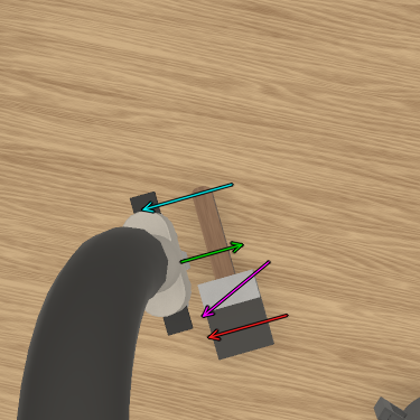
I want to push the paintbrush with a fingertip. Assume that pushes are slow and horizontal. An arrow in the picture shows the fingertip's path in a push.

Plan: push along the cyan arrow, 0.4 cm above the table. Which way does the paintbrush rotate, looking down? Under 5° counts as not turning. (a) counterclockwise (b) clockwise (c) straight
a
